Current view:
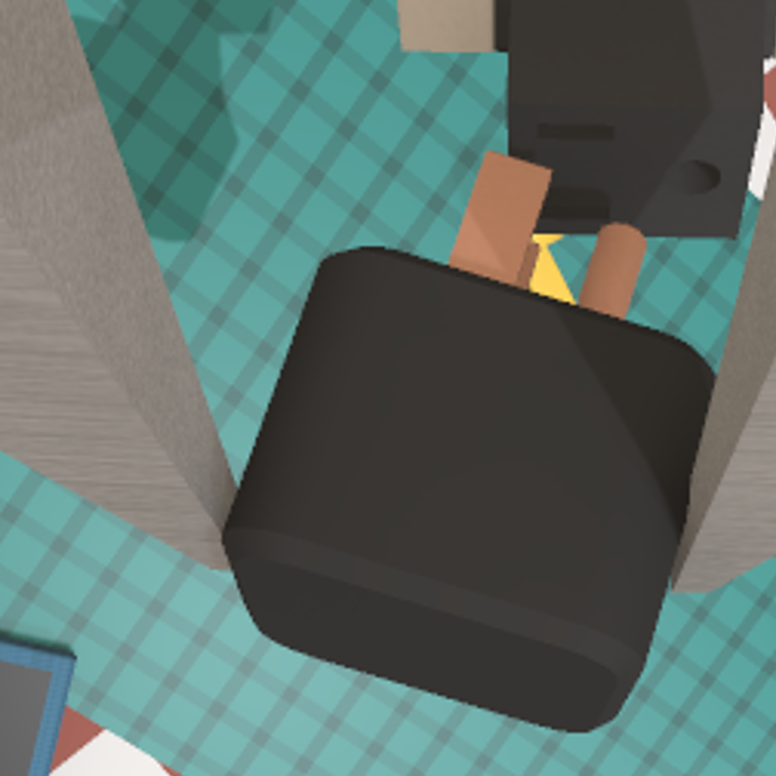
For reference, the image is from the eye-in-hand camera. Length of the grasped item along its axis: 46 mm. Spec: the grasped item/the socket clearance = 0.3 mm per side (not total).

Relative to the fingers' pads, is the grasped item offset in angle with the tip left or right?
right
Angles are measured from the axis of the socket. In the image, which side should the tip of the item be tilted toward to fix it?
Left
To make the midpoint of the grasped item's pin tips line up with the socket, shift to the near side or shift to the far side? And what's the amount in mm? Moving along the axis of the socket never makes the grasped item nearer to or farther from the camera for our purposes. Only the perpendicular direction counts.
3.7 mm to the near side
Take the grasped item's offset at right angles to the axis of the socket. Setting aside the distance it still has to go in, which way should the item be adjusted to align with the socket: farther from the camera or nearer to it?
Nearer
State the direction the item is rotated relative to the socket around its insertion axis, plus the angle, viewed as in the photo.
clockwise, 6°
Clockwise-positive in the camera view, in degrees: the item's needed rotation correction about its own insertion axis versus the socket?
-6°
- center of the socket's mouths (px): (629, 176)
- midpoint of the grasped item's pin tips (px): (566, 216)
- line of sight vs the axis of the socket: 56°
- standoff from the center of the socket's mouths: 2.1 mm
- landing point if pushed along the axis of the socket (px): (567, 197)
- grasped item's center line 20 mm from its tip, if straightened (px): (558, 408)
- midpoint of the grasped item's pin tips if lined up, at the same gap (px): (628, 196)
